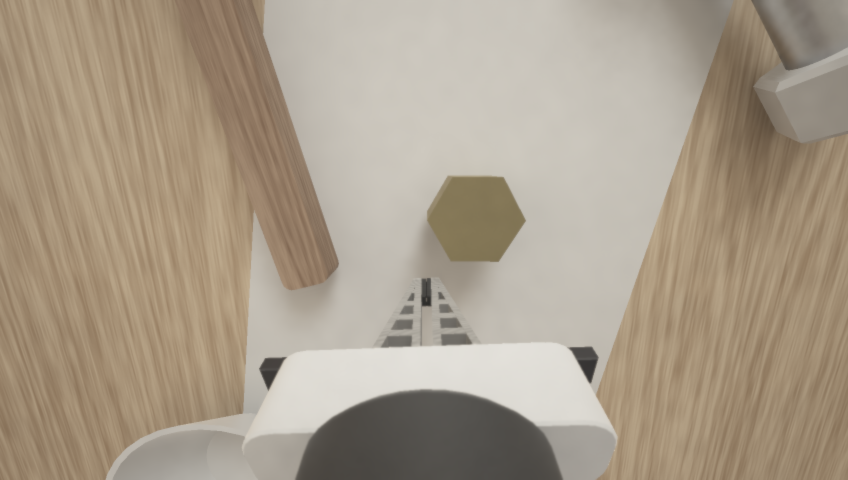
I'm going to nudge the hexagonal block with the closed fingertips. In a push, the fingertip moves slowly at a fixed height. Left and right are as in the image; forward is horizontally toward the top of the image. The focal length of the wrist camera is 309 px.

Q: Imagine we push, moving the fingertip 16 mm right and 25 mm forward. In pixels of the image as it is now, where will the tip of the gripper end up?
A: (458, 238)

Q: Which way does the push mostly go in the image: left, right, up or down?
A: up

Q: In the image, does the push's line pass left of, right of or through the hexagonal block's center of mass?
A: Through it

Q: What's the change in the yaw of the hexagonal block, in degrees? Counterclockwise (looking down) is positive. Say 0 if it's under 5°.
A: 0
